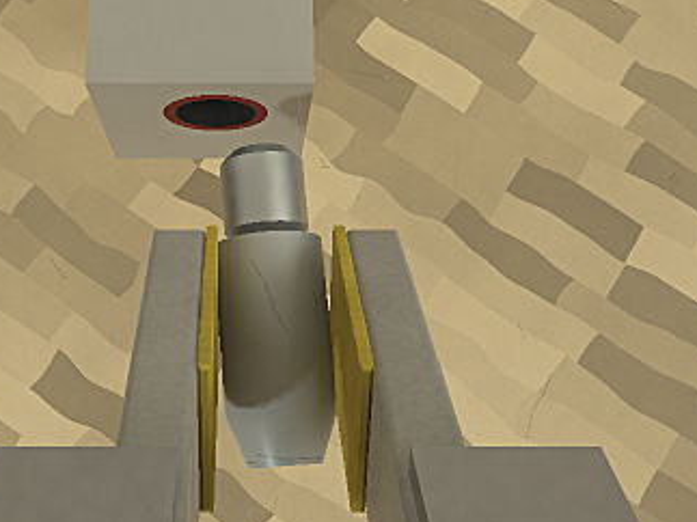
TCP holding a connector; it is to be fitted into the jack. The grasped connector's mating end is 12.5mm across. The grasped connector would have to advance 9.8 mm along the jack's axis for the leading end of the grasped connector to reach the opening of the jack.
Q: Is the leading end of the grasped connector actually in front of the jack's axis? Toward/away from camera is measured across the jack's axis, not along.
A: yes
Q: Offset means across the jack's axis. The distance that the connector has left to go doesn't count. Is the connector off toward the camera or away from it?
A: toward
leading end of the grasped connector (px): (260, 152)
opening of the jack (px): (215, 113)
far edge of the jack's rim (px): (216, 126)
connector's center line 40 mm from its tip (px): (282, 425)
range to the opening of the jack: 16.2 cm
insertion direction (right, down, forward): [0.00, -0.96, 0.28]
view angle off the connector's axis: 72°
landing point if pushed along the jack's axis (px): (259, 91)
